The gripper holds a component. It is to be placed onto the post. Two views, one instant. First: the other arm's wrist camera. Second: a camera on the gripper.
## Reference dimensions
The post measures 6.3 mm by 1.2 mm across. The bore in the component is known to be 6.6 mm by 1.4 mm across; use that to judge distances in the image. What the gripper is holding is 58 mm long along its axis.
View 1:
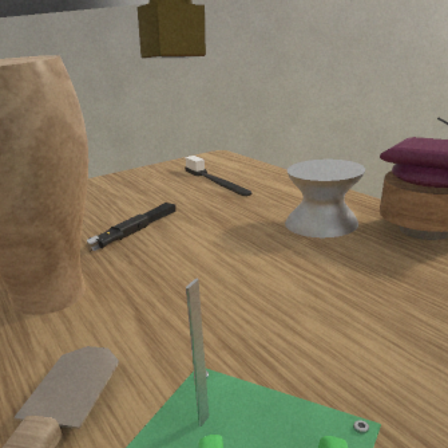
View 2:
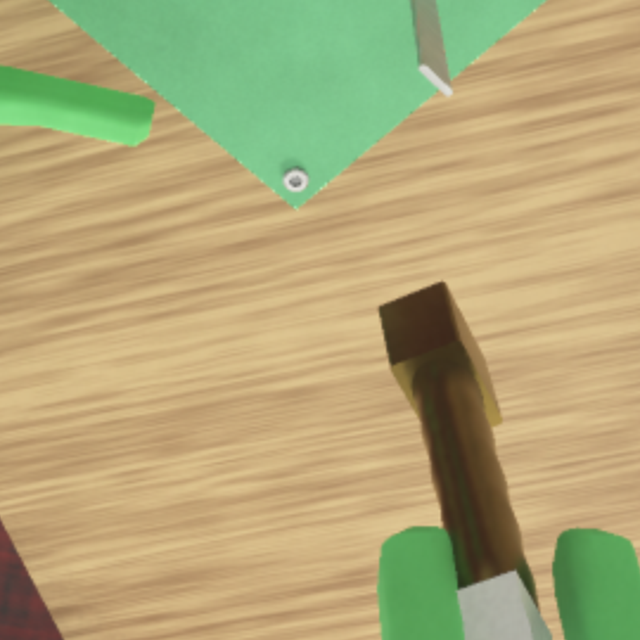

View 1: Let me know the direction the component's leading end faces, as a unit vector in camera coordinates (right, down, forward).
[0.04, 0.89, 0.45]
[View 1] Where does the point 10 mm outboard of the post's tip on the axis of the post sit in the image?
(189, 251)
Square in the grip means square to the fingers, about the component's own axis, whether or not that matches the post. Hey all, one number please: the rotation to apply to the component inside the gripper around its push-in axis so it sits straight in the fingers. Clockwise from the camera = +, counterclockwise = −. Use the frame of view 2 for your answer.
26°
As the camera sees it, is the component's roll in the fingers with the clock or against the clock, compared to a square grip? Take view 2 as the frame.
against the clock
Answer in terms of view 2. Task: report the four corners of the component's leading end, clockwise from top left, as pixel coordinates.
(375, 305), (443, 277), (486, 360), (421, 385)
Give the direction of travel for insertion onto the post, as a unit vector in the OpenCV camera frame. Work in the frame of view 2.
[0.04, -0.53, 0.85]
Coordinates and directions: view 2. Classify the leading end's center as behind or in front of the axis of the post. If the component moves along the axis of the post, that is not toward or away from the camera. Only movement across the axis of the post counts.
in front
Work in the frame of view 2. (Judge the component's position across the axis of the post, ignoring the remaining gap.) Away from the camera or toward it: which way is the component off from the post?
toward
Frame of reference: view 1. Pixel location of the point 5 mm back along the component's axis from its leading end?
(172, 29)
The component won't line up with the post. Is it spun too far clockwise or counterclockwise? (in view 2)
It's spun 20° too far clockwise.
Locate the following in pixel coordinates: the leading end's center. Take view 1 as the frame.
(173, 57)
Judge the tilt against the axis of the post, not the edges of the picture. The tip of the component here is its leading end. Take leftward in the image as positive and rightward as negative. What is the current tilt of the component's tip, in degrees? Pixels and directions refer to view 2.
5°
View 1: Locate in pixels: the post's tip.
(192, 283)
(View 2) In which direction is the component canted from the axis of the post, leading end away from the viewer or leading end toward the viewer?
toward
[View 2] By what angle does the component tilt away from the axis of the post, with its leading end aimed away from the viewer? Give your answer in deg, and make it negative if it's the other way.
-4
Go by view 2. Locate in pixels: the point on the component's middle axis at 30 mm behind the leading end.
(490, 567)
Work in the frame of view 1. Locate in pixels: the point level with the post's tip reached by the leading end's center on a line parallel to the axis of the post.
(193, 291)
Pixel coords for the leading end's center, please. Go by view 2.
(432, 333)
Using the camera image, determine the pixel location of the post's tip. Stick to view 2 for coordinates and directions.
(435, 80)
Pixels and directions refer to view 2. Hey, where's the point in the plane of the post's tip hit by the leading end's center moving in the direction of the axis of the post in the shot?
(402, 75)
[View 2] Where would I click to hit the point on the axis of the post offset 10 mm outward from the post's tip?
(441, 115)
